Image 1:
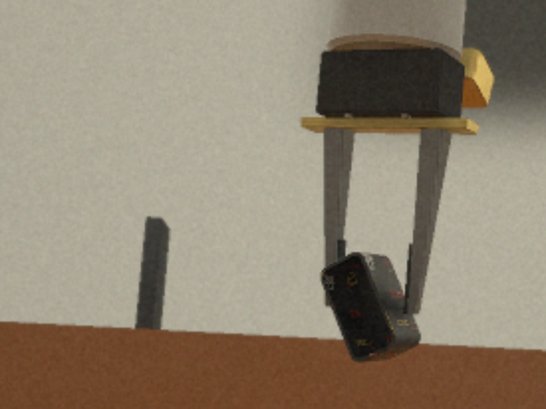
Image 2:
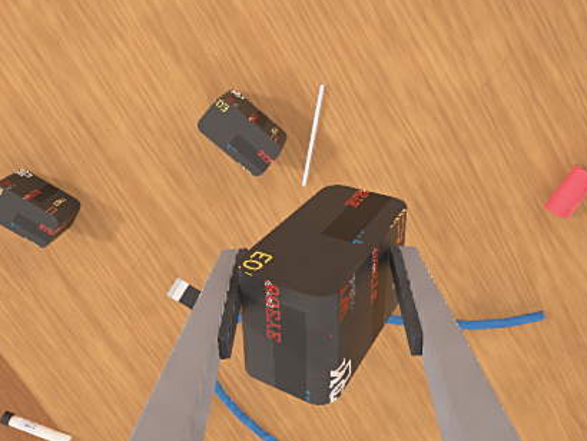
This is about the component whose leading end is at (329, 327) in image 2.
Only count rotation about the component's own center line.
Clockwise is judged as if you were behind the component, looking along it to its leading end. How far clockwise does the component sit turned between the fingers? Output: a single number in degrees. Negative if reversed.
29

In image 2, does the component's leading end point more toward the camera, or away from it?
away

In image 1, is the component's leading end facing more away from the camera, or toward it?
toward

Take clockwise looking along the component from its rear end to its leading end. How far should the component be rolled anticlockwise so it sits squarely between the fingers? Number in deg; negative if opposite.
29

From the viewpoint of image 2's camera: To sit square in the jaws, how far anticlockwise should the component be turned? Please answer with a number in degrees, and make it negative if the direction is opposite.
29
